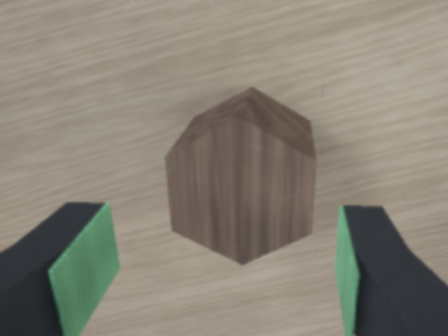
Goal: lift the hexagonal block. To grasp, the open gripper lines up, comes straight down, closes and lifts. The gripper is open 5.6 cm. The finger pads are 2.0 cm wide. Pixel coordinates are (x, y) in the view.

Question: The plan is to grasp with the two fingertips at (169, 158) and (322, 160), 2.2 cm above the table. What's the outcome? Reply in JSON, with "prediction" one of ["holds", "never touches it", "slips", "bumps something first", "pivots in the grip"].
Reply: {"prediction": "holds"}
